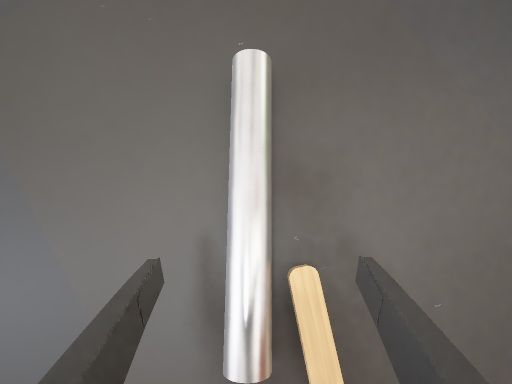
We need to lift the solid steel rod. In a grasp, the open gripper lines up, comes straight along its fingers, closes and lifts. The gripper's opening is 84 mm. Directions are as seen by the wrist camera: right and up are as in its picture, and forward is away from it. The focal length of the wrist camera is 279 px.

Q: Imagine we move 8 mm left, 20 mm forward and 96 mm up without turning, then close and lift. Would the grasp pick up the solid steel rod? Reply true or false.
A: false

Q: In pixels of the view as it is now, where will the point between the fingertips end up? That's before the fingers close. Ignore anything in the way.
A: (242, 66)

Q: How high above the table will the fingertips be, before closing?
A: 63 mm

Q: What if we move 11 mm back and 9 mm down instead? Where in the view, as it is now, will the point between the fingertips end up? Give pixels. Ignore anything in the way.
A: (259, 300)

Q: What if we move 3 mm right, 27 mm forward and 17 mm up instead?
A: (263, 223)

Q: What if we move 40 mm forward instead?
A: (258, 250)

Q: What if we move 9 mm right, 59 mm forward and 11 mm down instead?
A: (271, 260)
